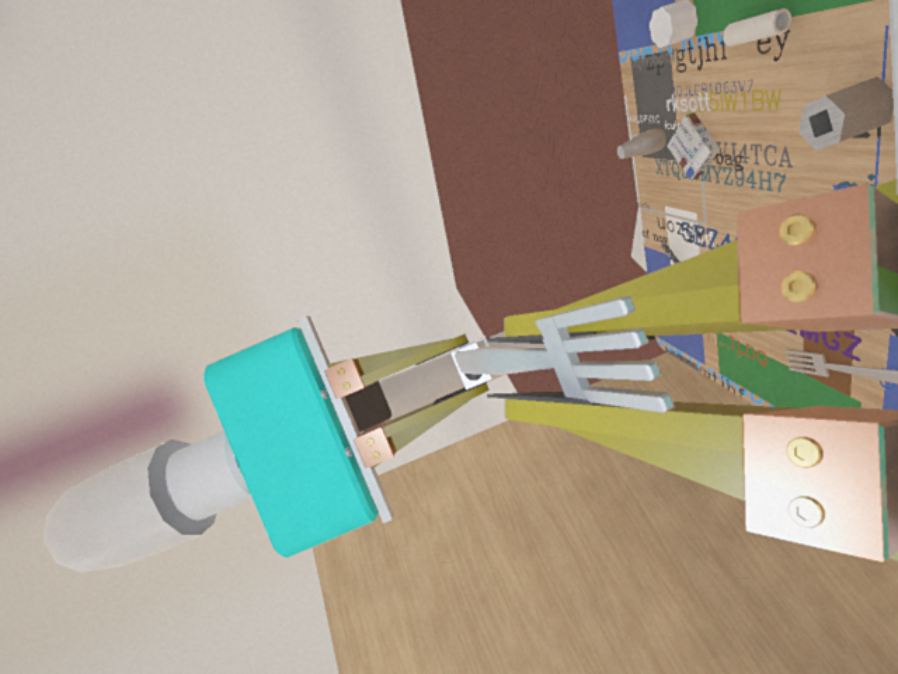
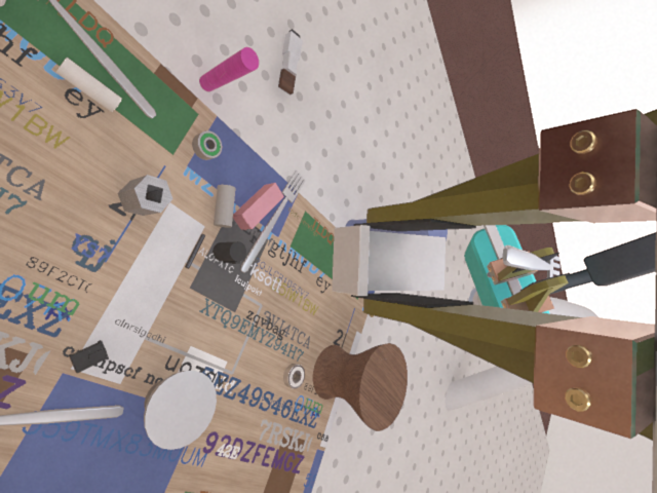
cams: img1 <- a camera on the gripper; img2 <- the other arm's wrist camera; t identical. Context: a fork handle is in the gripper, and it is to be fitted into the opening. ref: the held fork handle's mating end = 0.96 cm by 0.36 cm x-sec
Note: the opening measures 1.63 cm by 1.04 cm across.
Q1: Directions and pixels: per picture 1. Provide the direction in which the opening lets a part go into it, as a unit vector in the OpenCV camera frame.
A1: [0.18, -0.05, 0.98]
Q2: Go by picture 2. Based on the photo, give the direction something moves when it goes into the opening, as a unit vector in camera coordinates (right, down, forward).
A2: [-0.87, -0.05, -0.50]
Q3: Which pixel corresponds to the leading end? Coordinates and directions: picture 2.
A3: (505,254)
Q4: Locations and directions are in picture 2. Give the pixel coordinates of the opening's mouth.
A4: (431,263)
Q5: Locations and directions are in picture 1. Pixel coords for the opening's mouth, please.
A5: (471,366)
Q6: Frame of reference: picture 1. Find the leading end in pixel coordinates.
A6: (459,362)
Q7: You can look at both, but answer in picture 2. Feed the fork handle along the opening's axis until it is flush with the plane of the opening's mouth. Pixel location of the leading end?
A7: (424,249)
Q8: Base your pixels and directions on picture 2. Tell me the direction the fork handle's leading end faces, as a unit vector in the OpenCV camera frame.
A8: [-0.63, -0.09, -0.77]
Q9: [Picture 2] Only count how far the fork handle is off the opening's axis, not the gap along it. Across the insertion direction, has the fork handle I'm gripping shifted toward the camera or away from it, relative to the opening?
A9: It has shifted away from the camera.
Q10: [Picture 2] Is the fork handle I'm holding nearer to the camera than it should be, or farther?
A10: It's farther than it should be.
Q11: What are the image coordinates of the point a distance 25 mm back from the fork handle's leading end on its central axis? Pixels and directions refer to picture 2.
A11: (518,258)
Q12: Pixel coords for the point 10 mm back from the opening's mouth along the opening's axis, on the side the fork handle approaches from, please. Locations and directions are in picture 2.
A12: (449,264)
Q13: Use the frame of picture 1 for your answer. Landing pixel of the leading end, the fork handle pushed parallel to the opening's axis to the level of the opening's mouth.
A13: (474,353)
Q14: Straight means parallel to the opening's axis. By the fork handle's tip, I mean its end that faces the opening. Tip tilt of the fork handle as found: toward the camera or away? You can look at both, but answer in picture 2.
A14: As found, the tip is tilted 21° toward the camera.
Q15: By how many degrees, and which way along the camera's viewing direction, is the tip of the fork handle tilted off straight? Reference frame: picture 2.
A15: 21° toward the camera
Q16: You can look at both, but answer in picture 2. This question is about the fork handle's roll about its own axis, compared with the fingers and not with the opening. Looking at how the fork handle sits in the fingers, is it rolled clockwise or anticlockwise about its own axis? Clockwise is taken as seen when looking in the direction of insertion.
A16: anticlockwise
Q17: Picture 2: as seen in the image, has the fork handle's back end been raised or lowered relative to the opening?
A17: it's been lowered.
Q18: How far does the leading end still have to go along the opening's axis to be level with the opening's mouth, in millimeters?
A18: 50.8 mm
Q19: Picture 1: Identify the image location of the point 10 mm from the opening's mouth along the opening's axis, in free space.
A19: (468,368)
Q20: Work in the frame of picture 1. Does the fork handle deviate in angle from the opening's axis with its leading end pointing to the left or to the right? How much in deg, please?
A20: left, 20°
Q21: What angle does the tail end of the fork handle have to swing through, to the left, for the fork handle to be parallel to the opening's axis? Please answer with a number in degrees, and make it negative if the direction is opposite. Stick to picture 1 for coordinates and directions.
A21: 20
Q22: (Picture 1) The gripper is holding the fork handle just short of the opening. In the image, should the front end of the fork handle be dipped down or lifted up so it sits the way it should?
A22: up
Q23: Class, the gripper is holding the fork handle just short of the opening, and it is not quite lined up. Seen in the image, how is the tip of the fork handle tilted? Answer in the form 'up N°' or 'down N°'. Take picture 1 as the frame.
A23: down 6°
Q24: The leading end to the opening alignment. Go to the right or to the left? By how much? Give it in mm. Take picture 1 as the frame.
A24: left, 1.8 mm
